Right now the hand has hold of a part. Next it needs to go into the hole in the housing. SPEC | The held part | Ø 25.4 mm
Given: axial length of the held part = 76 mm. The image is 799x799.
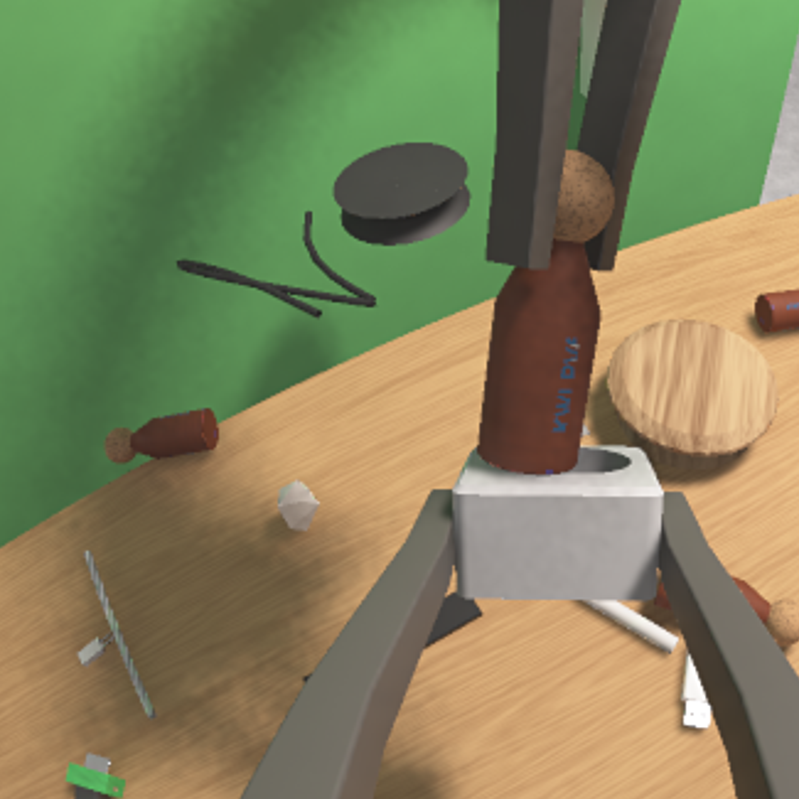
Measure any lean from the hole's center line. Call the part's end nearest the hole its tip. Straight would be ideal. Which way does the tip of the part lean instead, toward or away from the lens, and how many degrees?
Away from the lens, 5°
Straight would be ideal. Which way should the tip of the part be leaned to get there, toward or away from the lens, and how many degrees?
Toward the lens, 5°
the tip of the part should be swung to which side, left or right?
right
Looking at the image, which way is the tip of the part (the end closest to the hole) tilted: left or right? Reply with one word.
left
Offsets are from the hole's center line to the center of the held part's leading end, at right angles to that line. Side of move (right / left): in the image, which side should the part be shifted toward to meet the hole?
Right
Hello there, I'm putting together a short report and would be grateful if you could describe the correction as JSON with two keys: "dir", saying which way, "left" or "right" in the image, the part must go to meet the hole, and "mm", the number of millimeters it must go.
{"dir": "right", "mm": 13}
